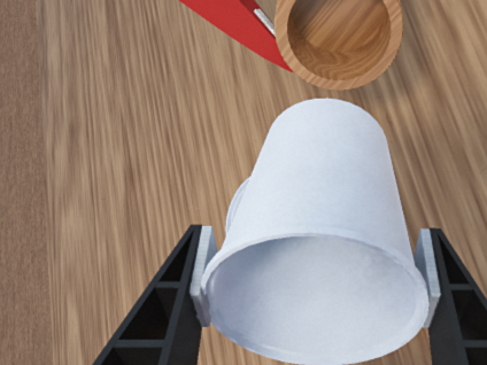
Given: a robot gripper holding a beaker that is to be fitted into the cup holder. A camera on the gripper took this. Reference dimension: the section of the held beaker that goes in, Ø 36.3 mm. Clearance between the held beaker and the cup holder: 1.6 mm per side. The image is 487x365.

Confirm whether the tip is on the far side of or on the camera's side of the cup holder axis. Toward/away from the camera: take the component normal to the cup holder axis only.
Far side
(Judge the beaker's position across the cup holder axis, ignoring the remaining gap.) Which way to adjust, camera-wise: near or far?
Near.
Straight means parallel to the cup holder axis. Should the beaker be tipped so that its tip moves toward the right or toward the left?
Its tip should move toward the left.
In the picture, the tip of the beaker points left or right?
right
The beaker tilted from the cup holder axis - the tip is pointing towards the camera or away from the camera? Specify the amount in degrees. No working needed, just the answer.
0°
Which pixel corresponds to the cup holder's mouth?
[339, 32]
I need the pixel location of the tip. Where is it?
[327, 152]
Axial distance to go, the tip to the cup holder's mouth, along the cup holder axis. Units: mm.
69.5 mm
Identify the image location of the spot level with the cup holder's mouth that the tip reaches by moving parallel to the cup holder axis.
[326, 38]
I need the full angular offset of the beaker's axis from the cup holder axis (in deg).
3
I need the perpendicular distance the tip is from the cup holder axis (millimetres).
5.4
